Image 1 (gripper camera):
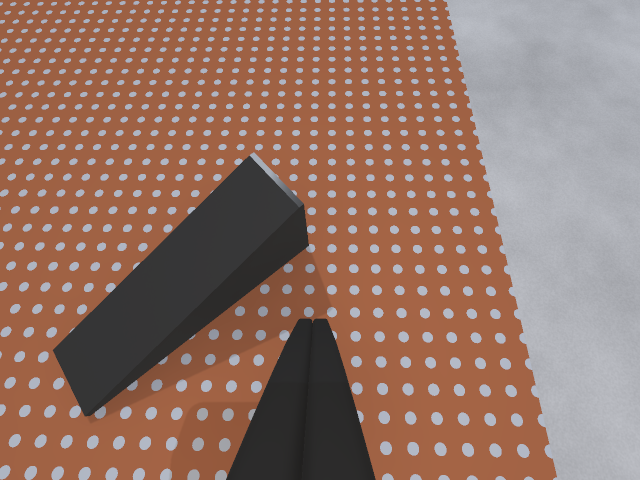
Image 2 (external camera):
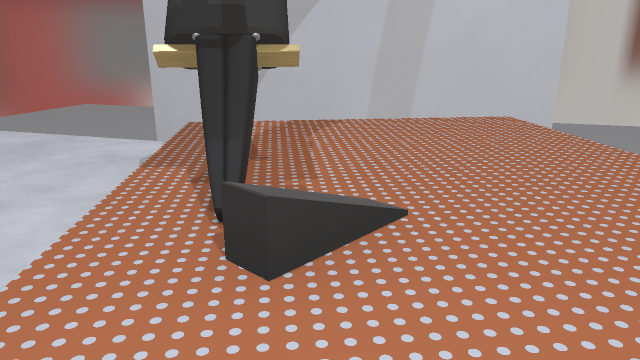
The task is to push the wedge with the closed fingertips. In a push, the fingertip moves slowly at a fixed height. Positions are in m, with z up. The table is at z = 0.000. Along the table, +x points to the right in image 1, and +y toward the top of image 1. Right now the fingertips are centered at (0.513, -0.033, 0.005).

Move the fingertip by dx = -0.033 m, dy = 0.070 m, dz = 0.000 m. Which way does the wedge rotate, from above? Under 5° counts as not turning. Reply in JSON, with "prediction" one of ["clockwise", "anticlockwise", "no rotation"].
{"prediction": "anticlockwise"}

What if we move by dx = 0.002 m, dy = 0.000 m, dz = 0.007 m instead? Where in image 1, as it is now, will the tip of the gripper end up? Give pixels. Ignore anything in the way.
(319, 333)

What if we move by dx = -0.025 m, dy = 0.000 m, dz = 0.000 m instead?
(243, 336)

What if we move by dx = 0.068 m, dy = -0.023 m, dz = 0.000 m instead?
(518, 408)

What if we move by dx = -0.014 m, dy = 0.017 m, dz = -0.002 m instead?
(278, 292)

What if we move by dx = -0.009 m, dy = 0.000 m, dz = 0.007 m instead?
(287, 333)
